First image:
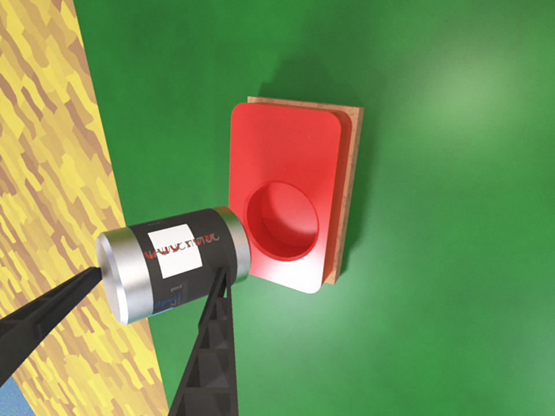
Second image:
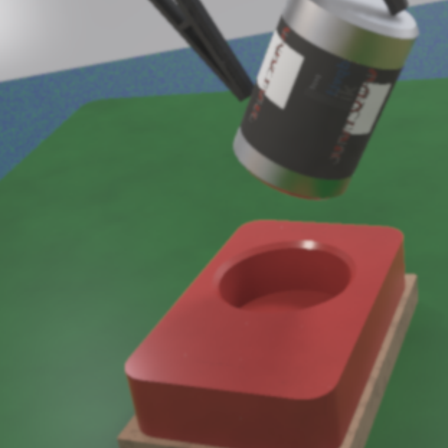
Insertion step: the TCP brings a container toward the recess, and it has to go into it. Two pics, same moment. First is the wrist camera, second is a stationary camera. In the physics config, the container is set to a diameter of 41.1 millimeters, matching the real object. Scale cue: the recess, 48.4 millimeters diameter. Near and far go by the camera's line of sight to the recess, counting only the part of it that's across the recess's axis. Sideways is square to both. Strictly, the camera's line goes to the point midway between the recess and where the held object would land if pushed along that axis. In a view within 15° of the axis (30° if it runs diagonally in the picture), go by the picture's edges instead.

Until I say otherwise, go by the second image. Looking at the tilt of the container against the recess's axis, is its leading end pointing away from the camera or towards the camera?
away
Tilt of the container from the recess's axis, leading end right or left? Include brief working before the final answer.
Leading end at (289, 168)
50 mm back along its center line: (346, 32)
If it were straight, that would be at (272, 19)
The difference has a component of 70.5 px right
At about 3.23 px/mm, that's 70.5 / 3.23 = 21.8 mm
Its back end leans asin(21.8 / 50) = 26° that way, so its leading end points left
Answer: left
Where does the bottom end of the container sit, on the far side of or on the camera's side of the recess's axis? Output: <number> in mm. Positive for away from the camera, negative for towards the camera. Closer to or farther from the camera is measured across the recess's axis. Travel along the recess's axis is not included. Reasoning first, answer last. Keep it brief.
The second image: leading end at (289, 168), recess at (284, 274)
The first image: leading end at (232, 243), recess at (278, 222)
Let g be the gap along the axis, d the offset away from the second image's camera, and s the offset to the right in the second image
s ≈ 6.0 mm
In the second image it looks 35.1 mm out along the axis: 0.88 g + 0.48 d - 0.01 s = 35.1
In the first image it looks -4.7 mm across the axis (down is positive): 0.93 d - 0.38 s = -4.7
Solving: g = 41.4 mm, d = -2.6 mm
Answer: -2.6
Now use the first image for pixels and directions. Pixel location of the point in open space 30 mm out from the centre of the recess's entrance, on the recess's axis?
(254, 239)
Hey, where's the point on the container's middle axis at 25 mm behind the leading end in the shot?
(186, 256)
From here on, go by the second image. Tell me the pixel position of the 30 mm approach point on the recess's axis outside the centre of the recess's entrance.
(275, 198)
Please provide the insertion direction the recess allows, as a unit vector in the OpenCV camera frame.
[0.09, 0.90, 0.43]
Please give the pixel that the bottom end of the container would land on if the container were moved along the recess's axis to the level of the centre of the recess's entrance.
(301, 275)
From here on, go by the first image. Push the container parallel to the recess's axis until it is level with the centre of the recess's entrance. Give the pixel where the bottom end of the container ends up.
(269, 219)
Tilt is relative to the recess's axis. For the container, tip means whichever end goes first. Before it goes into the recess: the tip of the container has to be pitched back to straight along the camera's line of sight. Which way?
Away from the lens
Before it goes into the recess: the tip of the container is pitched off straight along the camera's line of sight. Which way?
Toward the lens
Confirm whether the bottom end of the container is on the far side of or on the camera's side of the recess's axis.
far side
